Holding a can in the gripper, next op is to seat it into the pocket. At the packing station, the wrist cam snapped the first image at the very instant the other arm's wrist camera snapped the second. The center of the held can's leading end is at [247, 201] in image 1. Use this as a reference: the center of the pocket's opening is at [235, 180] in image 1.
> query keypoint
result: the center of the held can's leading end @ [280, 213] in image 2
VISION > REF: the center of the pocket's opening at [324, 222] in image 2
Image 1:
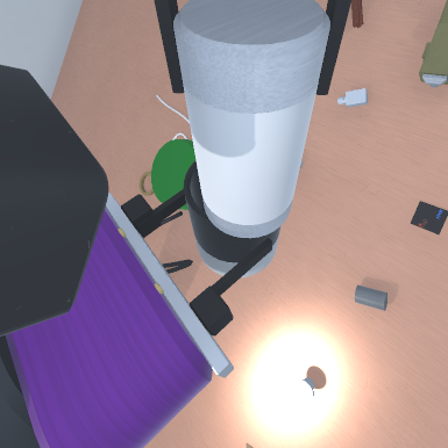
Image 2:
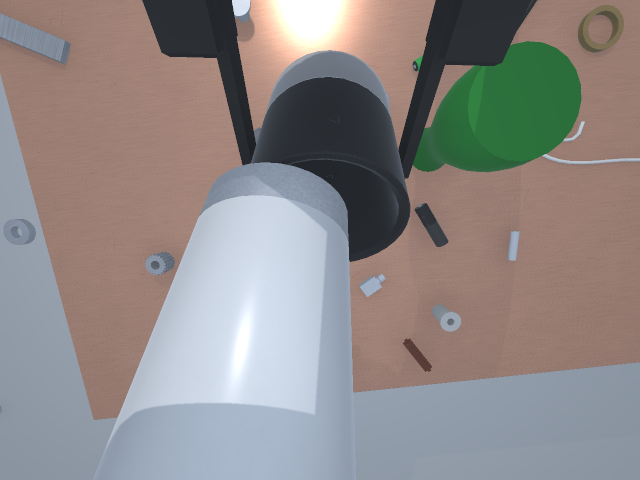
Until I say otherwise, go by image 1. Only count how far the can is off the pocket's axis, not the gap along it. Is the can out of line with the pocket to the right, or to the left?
right
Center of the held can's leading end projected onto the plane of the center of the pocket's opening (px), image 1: [247, 201]
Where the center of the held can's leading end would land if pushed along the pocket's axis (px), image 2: [280, 212]

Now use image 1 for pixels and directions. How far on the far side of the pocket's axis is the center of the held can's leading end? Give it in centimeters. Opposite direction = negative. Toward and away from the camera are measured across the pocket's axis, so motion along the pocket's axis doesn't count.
-1.3

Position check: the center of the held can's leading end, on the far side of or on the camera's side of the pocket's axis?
Camera's side
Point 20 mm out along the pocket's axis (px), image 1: [234, 152]
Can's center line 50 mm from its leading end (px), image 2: [245, 418]
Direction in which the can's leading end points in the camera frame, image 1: [0.01, 0.65, 0.76]
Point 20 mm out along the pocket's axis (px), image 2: [321, 282]

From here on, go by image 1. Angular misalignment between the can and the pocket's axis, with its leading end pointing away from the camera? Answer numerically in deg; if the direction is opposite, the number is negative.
0
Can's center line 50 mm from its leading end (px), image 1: [249, 116]
